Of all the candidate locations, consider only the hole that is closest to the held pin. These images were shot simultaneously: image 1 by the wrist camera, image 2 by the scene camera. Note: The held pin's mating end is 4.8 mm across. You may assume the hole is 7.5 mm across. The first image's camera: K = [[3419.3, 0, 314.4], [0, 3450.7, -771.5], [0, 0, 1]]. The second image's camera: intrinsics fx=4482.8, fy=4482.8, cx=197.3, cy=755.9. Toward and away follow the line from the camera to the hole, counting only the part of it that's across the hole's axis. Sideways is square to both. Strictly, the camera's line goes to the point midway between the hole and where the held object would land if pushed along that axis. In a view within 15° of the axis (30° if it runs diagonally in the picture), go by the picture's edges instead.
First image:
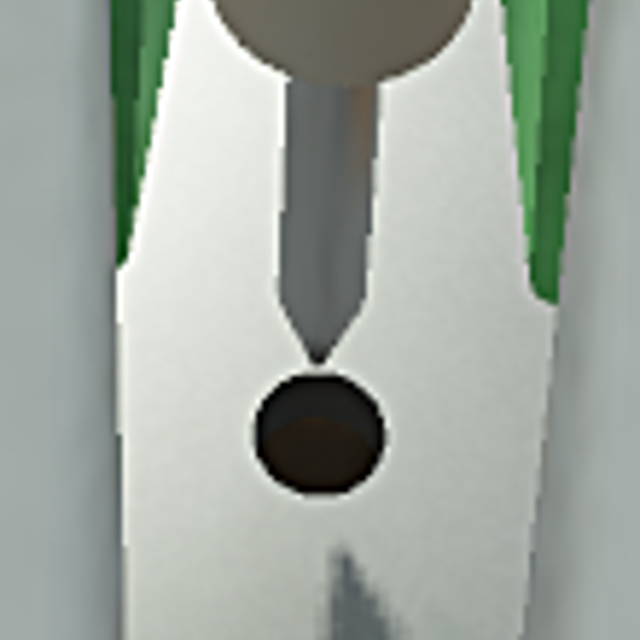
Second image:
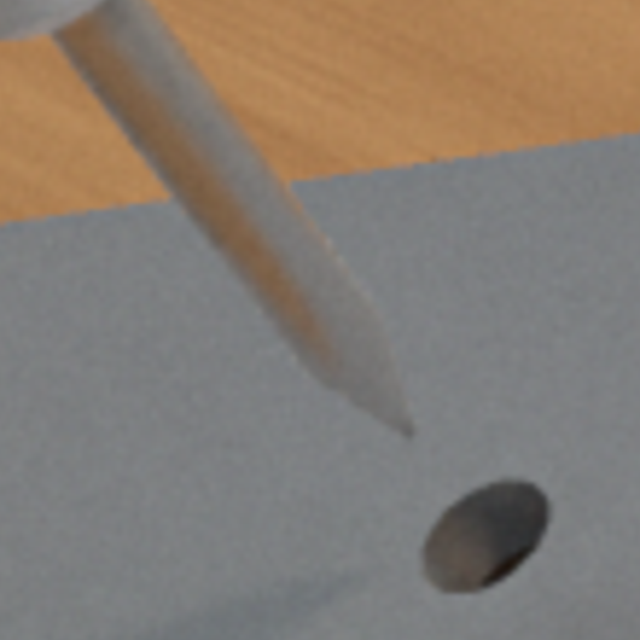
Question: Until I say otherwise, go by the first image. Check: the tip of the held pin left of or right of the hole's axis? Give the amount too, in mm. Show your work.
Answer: Tip at [317, 361], hole at [319, 433]
Gap along the axis ≈ 7.9 mm
Pushed straight in, it lands at [312, 434]
Its miss has a component of 6.7 px left
Scale that way ≈ 17.79 px/mm
Offset = 6.7 / 17.79 = 0.4 mm
Answer: left, 0.4 mm
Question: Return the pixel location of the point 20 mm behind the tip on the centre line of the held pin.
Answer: [330, 152]
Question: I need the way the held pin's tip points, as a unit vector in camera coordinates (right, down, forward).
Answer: [-0.03, 0.74, 0.67]
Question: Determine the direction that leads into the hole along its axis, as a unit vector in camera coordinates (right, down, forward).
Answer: [-0.03, 0.74, 0.67]
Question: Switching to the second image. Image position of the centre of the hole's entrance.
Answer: [484, 536]
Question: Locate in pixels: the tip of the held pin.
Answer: [410, 433]
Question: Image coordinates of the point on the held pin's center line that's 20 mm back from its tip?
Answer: [209, 164]
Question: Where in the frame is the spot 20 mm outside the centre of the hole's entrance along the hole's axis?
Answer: [289, 280]
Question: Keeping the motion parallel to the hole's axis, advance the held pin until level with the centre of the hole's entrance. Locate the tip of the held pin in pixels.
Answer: [485, 531]
